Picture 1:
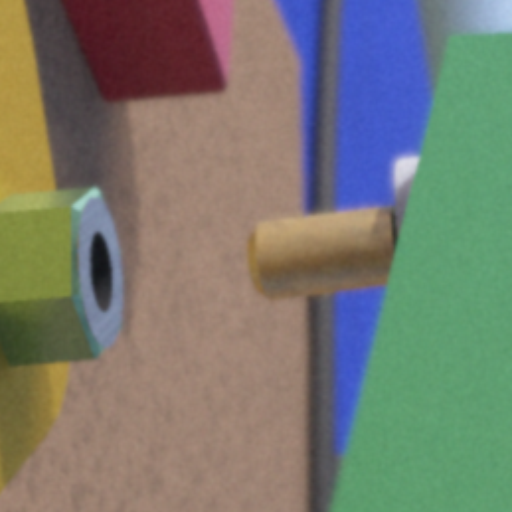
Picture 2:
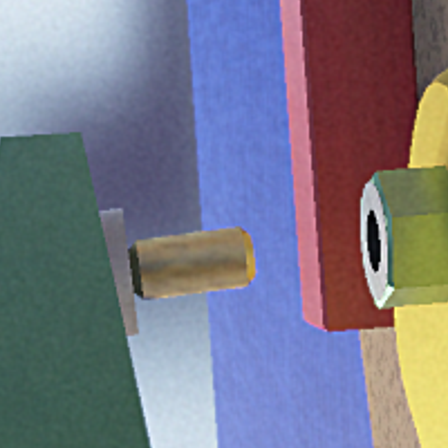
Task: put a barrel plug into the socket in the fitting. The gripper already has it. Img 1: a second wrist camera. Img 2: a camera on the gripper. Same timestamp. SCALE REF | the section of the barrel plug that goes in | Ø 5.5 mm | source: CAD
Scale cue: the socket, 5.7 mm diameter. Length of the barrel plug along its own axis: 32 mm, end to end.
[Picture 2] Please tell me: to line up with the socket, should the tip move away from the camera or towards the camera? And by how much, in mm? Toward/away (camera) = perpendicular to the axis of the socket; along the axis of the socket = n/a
away, 0.6 mm
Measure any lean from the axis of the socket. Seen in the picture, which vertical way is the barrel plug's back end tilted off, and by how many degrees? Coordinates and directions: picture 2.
Down, 3°
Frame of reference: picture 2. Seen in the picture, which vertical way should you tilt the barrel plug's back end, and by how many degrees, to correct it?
Up, 3°
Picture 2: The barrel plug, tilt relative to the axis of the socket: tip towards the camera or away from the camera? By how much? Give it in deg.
towards, 1 deg
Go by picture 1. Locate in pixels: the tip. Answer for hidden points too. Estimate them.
(253, 263)
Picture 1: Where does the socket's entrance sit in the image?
(100, 271)
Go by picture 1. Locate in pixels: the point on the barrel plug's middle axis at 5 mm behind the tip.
(324, 253)
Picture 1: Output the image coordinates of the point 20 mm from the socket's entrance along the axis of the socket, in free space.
(383, 248)
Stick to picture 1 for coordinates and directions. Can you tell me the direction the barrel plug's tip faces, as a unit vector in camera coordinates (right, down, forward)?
[-0.99, 0.13, 0.09]
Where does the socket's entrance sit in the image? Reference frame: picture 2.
(373, 241)
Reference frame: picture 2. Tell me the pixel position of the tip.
(252, 255)
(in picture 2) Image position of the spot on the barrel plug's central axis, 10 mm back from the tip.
(141, 270)
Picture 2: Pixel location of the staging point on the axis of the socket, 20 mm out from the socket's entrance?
(151, 259)
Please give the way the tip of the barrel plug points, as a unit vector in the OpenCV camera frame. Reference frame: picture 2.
[0.99, -0.13, -0.08]
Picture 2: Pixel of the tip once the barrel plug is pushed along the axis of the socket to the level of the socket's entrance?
(375, 244)
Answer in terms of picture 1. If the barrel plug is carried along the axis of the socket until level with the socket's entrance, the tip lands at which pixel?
(98, 276)
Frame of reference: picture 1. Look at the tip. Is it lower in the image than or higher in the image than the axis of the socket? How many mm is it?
lower, 0.3 mm
